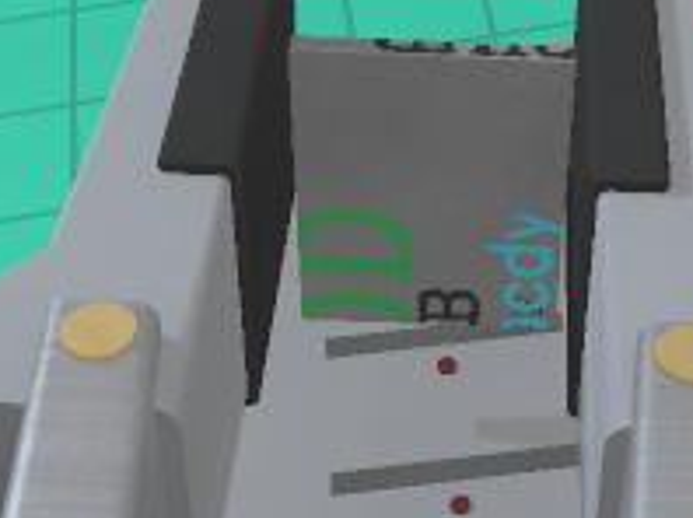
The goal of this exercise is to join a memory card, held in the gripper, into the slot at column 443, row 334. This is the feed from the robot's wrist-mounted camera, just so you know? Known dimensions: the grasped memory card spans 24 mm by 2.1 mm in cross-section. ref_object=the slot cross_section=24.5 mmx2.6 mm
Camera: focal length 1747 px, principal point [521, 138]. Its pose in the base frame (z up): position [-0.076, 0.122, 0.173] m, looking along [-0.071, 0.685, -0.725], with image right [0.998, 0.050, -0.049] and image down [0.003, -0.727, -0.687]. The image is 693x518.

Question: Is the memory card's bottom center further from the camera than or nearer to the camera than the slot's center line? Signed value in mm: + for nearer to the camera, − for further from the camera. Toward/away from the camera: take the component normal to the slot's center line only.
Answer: 6.7

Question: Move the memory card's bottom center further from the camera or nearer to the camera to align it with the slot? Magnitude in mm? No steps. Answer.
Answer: Further, 6.7 mm

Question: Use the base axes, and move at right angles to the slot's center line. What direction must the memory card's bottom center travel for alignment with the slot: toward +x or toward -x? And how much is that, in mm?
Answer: -x, 0.1 mm

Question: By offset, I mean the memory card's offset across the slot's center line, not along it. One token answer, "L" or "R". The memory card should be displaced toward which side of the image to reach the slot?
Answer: R

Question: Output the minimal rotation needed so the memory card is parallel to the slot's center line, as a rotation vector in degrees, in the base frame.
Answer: [7, -5, 0]

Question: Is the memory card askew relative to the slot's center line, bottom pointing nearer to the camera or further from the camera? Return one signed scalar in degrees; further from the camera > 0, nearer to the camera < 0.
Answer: -6.4

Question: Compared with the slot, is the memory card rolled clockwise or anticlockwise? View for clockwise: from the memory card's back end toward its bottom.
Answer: Clockwise

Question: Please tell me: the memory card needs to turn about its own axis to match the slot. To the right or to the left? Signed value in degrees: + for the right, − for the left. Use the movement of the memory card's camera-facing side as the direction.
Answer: 7.0

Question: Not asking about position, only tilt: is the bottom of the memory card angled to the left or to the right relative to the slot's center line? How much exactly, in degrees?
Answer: Left, 6.2°

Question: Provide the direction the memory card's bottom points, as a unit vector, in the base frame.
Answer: [-0.09, -0.13, -0.99]
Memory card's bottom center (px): [429, 317]
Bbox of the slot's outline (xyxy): [324, 310, 563, 359]
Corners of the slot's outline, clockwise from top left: [324, 338], [560, 310], [563, 331], [325, 359]
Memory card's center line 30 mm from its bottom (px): [432, 66]
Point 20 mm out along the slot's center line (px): [426, 206]
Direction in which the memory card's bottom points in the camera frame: [-0.04, 0.77, 0.63]
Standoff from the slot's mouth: 11.7 mm
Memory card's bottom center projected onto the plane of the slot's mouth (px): [439, 389]
